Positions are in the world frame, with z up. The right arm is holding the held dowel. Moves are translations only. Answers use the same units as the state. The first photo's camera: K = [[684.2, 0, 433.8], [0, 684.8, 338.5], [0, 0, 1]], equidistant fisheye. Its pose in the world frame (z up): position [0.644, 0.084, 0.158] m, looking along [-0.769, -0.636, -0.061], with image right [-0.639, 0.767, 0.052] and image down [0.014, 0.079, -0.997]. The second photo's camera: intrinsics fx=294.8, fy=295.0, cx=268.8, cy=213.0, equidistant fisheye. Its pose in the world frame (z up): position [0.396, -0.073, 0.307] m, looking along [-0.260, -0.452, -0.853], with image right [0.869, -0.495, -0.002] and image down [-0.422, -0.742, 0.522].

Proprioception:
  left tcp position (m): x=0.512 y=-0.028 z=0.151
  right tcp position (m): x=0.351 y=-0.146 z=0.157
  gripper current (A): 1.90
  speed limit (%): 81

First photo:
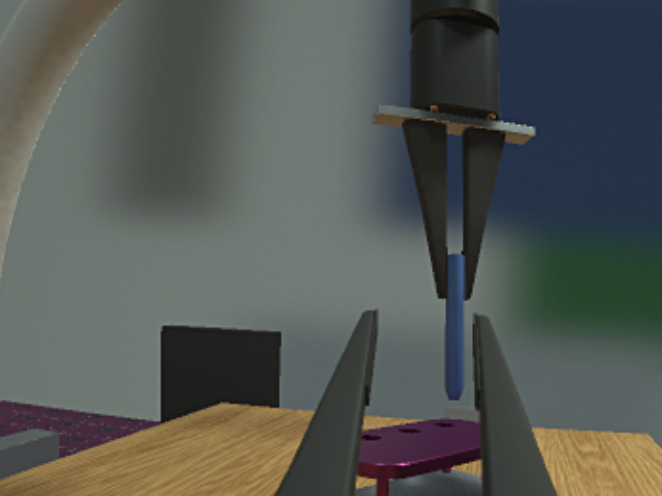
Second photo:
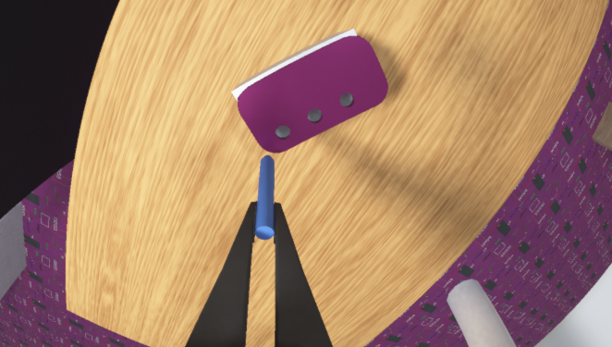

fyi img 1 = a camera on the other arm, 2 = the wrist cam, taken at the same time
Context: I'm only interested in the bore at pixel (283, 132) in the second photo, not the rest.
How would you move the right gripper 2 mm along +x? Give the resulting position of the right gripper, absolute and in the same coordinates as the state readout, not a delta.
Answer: x=0.353 y=-0.146 z=0.157
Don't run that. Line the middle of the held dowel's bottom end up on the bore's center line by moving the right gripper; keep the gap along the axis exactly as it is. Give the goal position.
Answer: x=0.369 y=-0.137 z=0.157
